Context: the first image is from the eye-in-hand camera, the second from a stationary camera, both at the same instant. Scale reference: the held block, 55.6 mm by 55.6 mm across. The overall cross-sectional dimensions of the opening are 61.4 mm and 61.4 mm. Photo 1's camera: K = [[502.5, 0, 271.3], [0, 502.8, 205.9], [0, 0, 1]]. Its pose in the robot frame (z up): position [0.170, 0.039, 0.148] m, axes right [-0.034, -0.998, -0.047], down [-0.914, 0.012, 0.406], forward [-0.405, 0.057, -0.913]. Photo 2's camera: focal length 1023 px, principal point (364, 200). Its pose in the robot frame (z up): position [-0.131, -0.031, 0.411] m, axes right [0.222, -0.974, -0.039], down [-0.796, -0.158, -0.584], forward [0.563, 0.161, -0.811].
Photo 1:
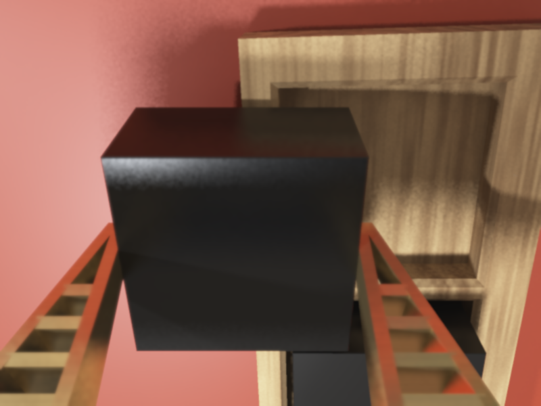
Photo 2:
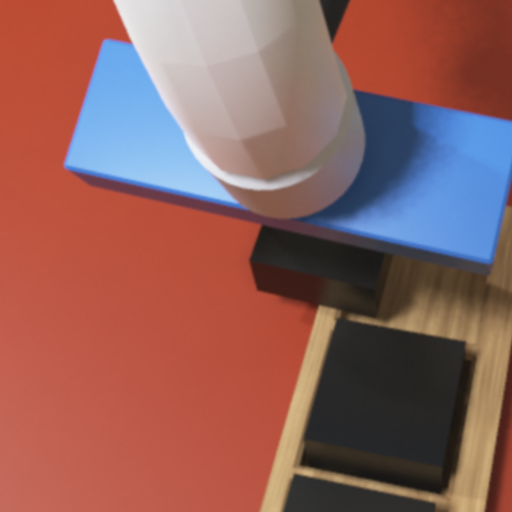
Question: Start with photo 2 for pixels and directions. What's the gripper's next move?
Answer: Swing the held block's back end 6.5° away from the camera, pivoting on its leading end. Roll it 2.1° counterclockwise, as seen from its back end. Move the held block 39.4 mm right and 10.9 mm towards the camera. Then push it straight in.

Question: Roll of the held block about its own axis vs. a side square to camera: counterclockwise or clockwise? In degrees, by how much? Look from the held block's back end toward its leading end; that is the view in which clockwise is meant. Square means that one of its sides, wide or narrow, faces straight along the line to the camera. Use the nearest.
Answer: Clockwise, 21.0°
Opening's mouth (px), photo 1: (385, 192)
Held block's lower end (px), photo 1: (245, 199)
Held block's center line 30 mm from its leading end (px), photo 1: (239, 261)
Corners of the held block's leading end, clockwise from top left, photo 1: (136, 106), (348, 106), (335, 276), (159, 276)
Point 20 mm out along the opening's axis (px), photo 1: (398, 222)
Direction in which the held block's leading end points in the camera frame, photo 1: [0.00, -0.50, 0.87]
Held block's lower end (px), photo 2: (332, 251)
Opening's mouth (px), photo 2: (419, 271)
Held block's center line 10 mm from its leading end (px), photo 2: (331, 241)
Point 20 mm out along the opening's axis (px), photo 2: (419, 247)
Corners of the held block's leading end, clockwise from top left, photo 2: (292, 187), (405, 212), (376, 319), (257, 290)
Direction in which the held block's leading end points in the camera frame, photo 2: [0.02, 0.49, 0.87]
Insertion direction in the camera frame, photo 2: [0.04, 0.58, 0.81]
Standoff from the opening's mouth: 4.3 mm
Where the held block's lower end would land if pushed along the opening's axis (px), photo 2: (333, 256)
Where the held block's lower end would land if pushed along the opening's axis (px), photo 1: (246, 194)

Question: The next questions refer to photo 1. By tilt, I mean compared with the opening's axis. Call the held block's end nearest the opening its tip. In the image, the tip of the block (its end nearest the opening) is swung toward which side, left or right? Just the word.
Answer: left

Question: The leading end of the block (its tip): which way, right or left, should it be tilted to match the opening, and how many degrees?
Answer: Right, 2.0°
